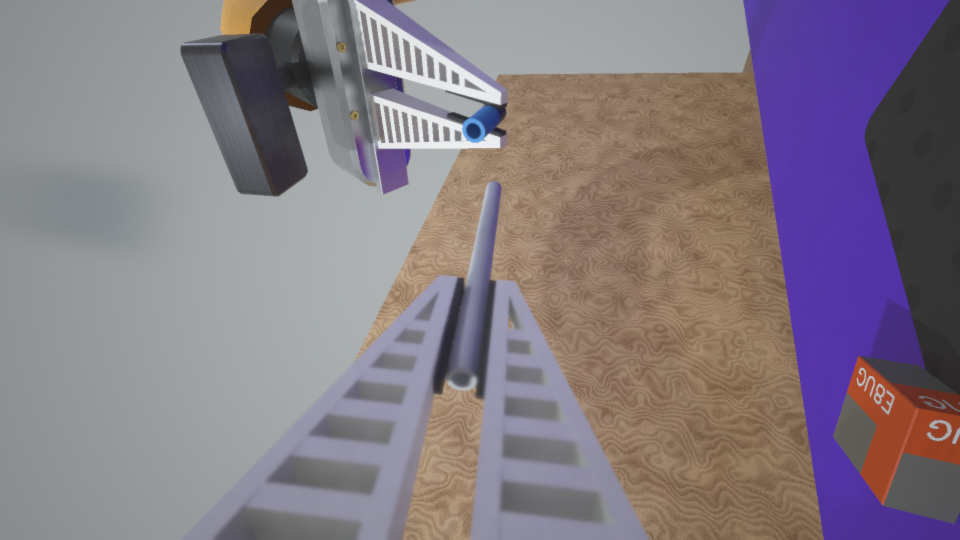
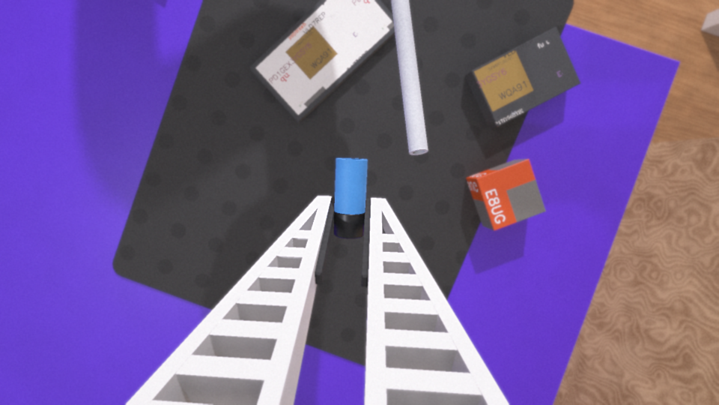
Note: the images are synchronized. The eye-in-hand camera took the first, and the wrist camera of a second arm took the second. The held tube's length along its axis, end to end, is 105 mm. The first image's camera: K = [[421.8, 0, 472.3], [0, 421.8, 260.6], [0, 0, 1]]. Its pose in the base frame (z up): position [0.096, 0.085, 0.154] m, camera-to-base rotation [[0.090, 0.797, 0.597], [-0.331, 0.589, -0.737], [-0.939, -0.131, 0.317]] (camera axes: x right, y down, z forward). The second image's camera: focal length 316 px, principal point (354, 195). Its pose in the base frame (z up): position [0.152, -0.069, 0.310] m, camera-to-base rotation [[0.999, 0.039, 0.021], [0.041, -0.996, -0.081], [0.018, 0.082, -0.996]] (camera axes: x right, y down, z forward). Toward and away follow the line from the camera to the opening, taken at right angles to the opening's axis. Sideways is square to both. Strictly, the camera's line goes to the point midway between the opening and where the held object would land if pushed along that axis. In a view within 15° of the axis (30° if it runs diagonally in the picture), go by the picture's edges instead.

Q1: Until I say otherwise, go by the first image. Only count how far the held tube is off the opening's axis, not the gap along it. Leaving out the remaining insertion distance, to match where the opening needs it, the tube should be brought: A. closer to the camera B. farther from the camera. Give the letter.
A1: A
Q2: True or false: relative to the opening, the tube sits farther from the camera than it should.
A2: True
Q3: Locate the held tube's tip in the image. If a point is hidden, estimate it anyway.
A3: (493, 188)
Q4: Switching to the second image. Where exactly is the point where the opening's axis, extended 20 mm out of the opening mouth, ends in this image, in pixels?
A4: (354, 91)
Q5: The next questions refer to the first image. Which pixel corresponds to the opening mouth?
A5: (473, 131)
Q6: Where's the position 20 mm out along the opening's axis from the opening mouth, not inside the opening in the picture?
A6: (450, 151)
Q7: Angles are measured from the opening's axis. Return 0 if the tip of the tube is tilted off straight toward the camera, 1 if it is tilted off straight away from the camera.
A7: 1
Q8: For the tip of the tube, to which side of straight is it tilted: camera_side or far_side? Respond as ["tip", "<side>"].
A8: ["tip", "far_side"]
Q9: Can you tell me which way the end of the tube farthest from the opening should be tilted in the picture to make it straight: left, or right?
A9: Left
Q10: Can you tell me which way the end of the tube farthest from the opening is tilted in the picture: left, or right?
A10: Right
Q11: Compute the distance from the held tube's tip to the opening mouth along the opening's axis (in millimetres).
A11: 2.9 mm
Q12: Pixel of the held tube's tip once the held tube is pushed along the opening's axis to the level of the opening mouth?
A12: (496, 185)
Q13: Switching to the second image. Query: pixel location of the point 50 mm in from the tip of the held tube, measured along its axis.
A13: (402, 17)
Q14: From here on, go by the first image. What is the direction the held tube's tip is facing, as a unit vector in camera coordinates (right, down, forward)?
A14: [0.10, -0.50, 0.86]
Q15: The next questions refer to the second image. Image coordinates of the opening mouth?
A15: (351, 159)
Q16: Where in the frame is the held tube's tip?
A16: (418, 152)
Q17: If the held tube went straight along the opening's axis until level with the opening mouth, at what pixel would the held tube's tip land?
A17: (417, 160)
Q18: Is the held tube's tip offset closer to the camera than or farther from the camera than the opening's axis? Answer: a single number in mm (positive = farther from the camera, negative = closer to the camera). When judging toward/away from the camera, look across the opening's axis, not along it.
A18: 10.8
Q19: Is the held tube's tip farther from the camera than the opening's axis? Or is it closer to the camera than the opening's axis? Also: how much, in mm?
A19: farther, 10.8 mm
